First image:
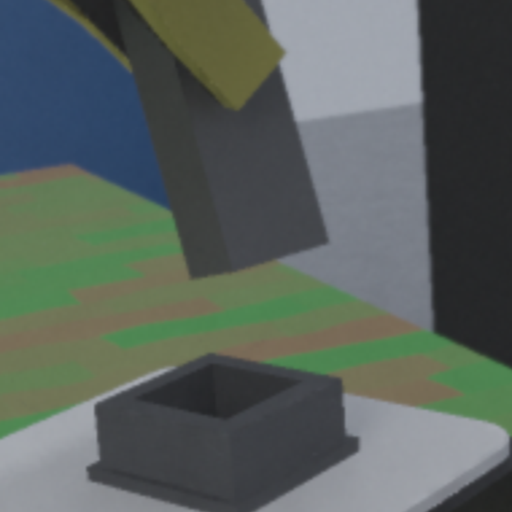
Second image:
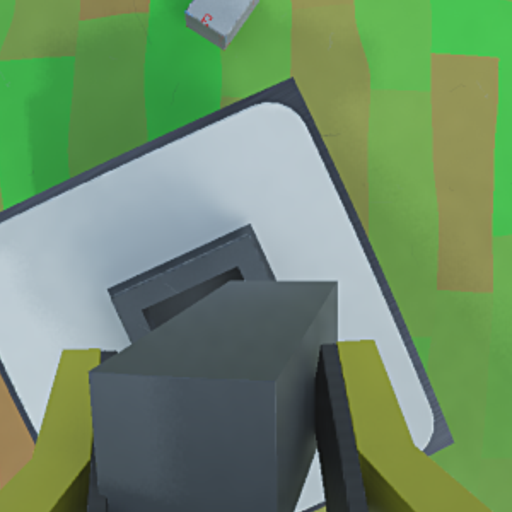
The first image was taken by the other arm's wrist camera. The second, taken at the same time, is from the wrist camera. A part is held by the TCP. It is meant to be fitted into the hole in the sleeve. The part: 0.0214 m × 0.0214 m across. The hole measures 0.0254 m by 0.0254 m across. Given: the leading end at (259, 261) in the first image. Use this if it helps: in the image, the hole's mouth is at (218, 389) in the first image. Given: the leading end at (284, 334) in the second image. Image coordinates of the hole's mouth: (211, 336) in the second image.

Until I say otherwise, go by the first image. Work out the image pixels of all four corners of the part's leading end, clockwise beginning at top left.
(190, 279), (282, 252), (329, 243), (233, 272)

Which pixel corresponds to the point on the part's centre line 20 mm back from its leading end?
(231, 164)

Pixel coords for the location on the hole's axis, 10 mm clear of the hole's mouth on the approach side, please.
(215, 344)

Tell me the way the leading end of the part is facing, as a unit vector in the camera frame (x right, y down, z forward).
[0.27, 0.96, 0.01]

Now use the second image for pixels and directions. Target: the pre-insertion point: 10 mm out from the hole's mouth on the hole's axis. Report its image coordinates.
(212, 342)

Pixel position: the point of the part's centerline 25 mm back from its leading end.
(258, 368)

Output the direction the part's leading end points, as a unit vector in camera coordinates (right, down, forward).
[0.28, -0.06, 0.96]

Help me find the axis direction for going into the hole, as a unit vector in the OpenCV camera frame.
[0.00, 0.03, 1.00]

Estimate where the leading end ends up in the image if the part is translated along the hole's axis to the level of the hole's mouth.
(271, 315)

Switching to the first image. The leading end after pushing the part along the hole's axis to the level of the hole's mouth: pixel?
(269, 404)

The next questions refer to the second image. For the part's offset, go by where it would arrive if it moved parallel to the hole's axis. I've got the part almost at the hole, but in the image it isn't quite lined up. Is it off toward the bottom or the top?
top

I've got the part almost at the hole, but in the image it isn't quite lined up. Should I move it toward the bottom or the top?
bottom

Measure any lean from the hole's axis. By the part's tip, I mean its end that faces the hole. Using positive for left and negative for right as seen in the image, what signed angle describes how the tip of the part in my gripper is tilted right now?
-16°

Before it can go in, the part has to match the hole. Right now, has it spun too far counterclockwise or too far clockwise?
clockwise

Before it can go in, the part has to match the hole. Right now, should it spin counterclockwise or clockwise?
counterclockwise

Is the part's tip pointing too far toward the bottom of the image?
No

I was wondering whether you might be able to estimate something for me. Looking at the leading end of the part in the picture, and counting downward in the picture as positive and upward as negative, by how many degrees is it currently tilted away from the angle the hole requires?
-5°
